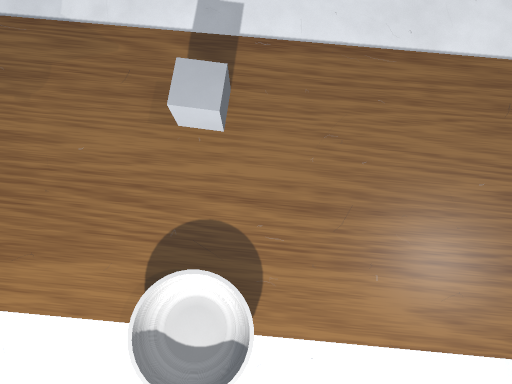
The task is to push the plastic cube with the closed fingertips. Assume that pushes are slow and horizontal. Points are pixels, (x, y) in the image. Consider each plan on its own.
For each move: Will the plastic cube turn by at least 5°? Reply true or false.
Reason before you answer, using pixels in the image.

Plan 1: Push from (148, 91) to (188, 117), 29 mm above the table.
Center of mass: (201, 96)
Looking along the push, its line passes 23 mm right of the center of mass.
Pushing on the right turns it counterclockwise.
Answer: true

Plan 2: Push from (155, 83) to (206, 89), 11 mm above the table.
Center of mass: (201, 96)
Looking along the push, its line passes 11 mm left of the center of mass.
Pushing on the left turns it clockwise.
Answer: true

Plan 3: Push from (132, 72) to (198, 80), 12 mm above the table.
Center of mass: (201, 96)
Looking along the push, its line passes 18 mm left of the center of mass.
Pushing on the left turns it clockwise.
Answer: true
